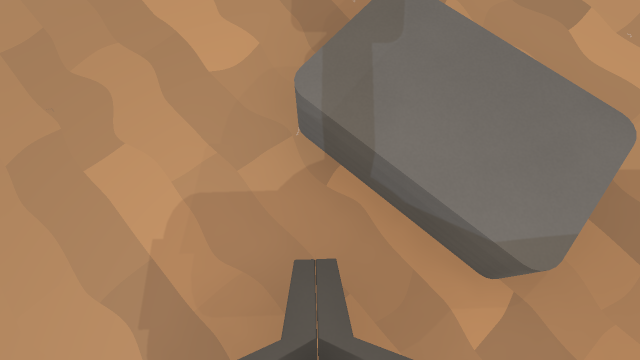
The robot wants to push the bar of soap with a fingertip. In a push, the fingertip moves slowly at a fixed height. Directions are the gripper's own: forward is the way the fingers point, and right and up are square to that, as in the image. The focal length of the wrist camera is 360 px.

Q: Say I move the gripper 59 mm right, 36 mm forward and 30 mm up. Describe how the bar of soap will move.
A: It slides, and turns counterclockwise by about 35° (seen from above).
